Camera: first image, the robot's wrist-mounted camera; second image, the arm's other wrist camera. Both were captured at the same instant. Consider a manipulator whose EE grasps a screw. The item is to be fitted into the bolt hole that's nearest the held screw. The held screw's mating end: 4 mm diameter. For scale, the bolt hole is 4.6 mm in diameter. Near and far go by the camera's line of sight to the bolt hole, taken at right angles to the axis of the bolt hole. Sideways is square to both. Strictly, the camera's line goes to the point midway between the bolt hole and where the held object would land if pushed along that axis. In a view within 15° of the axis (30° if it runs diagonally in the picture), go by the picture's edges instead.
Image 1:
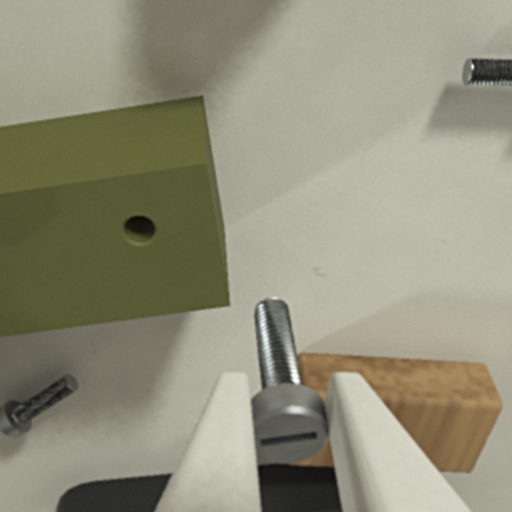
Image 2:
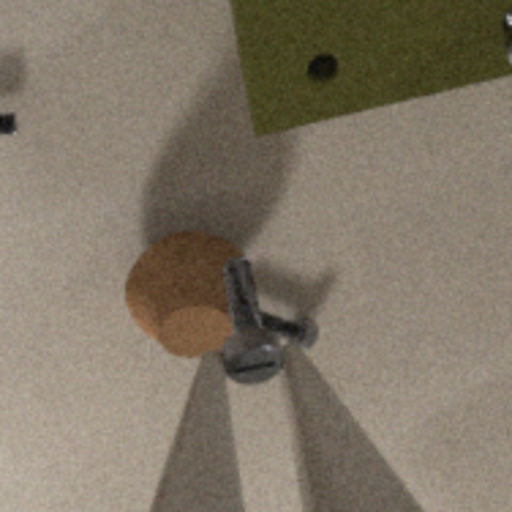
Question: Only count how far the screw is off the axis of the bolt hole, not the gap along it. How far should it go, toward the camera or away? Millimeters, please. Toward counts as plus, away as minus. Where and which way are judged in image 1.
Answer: -9 mm
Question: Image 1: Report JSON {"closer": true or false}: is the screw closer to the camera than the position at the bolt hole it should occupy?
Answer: {"closer": true}
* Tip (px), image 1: [271, 310]
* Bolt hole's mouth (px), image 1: [139, 230]
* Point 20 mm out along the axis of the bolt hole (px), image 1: [132, 314]
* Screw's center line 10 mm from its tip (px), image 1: [279, 372]
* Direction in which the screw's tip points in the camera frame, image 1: [-0.03, -0.66, 0.75]
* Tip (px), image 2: [237, 266]
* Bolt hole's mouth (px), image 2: [323, 68]
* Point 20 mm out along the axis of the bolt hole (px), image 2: [347, 148]
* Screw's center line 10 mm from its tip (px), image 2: [245, 317]
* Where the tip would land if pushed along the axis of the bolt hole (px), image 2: [214, 133]
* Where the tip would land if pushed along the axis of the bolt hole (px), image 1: [252, 172]
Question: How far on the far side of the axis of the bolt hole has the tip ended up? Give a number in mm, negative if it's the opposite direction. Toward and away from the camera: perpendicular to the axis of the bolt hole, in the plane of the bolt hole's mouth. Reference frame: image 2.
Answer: +5
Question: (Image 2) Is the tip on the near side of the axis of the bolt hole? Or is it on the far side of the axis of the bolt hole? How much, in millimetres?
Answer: 5 mm to the far side
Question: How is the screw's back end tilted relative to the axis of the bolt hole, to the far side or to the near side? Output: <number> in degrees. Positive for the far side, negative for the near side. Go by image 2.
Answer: 0
